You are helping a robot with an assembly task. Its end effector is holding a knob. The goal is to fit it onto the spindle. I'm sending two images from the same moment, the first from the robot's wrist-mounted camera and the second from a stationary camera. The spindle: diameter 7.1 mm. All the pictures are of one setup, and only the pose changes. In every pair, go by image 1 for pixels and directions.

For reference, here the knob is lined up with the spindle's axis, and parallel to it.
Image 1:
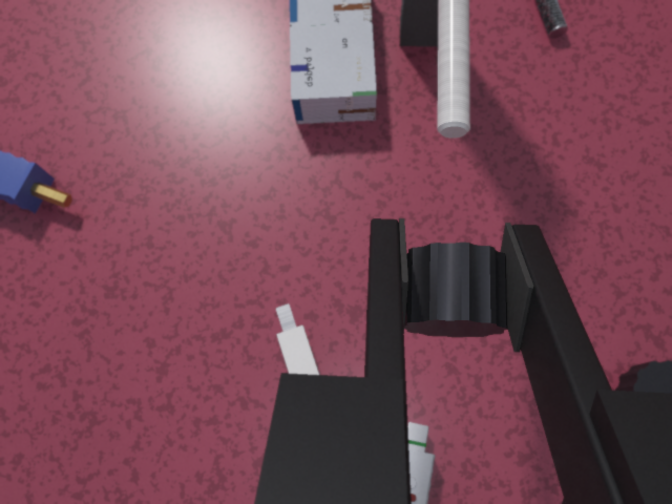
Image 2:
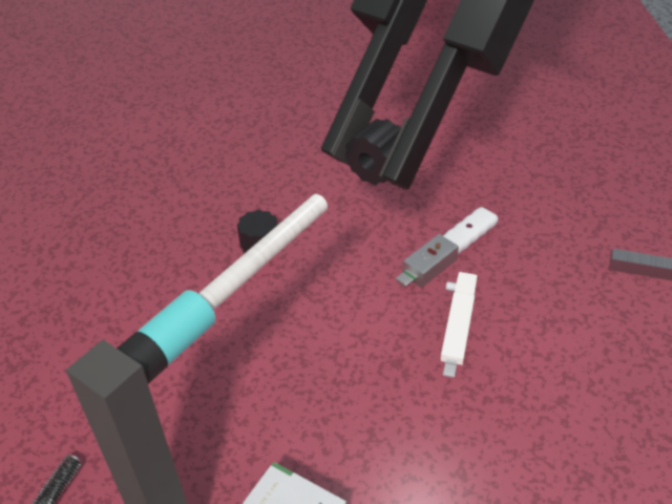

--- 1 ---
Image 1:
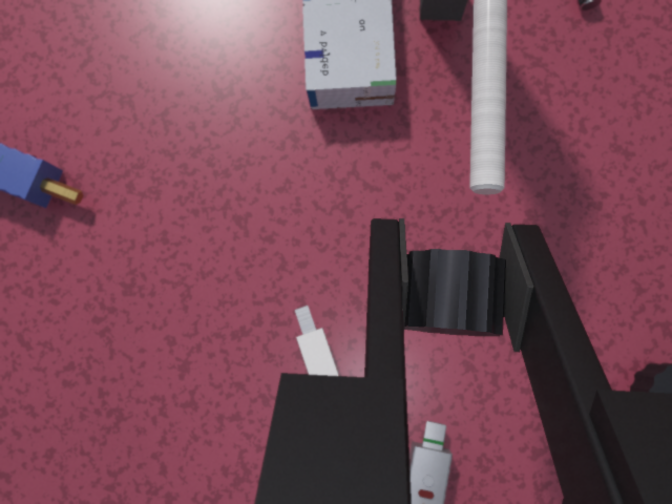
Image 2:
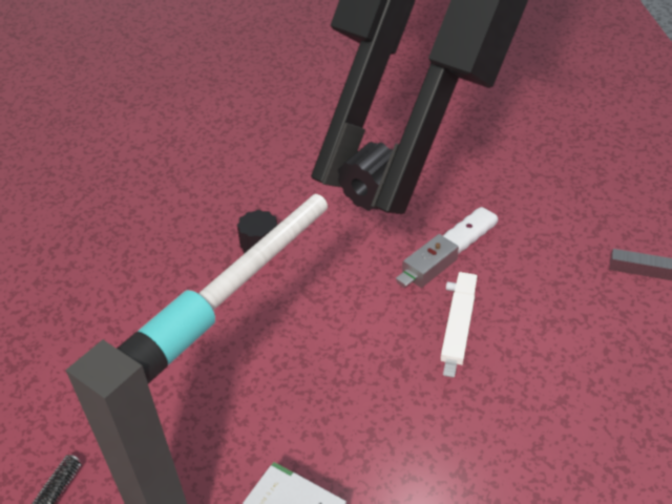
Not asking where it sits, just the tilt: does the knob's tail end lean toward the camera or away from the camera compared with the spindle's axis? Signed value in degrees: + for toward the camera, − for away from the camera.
3
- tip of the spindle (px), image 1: [487, 191]
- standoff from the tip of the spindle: 14.5 mm

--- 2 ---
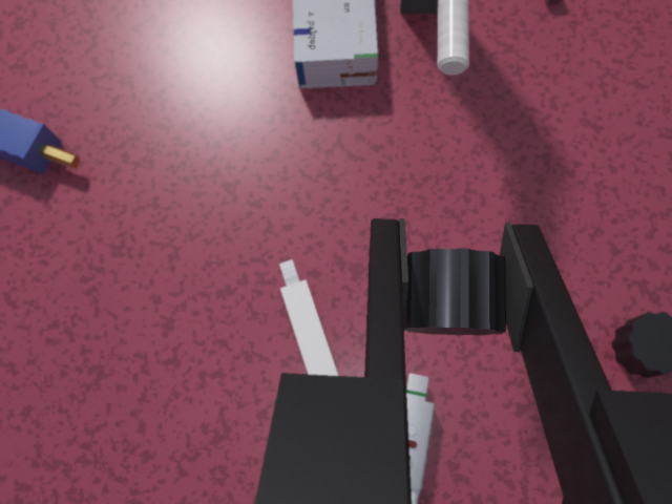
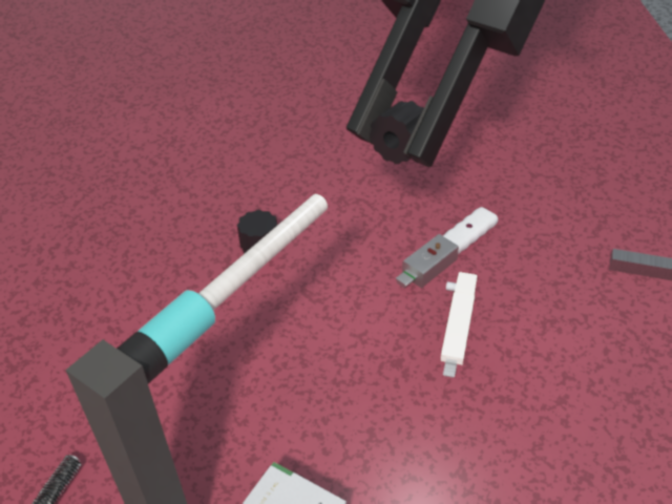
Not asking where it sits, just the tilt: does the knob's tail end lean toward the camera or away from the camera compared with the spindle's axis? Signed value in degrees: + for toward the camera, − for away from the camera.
-5
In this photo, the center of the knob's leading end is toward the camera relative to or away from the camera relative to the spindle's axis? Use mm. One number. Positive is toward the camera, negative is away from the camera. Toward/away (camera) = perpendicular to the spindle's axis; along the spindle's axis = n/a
0.1
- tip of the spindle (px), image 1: [453, 68]
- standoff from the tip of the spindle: 45.0 mm

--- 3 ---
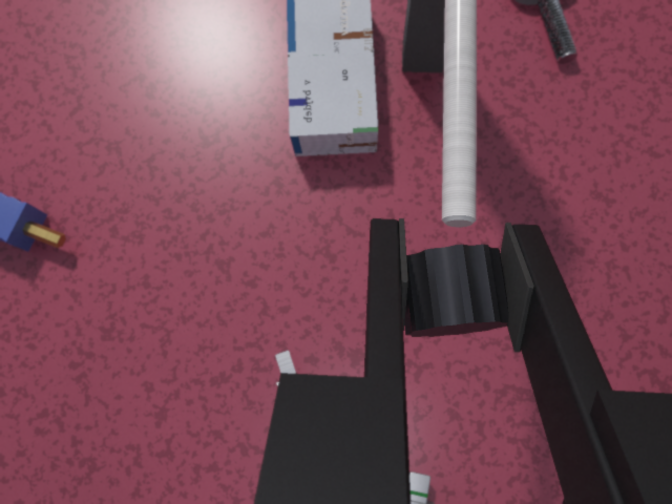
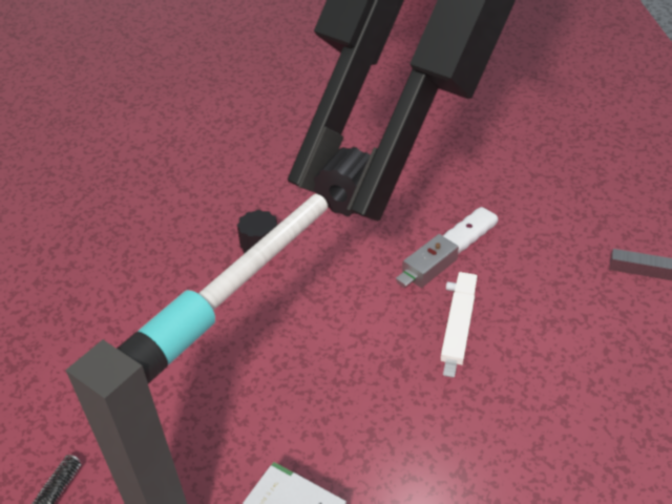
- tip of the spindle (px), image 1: [458, 223]
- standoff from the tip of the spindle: 7.3 mm
